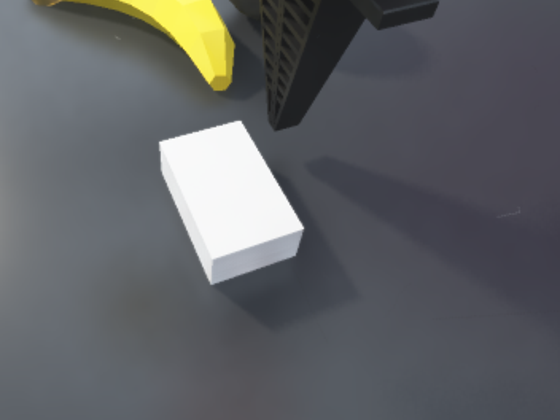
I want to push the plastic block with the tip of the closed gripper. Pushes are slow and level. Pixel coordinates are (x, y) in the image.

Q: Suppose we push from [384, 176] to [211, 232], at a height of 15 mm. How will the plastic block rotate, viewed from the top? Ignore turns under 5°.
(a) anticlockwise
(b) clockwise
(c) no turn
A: b
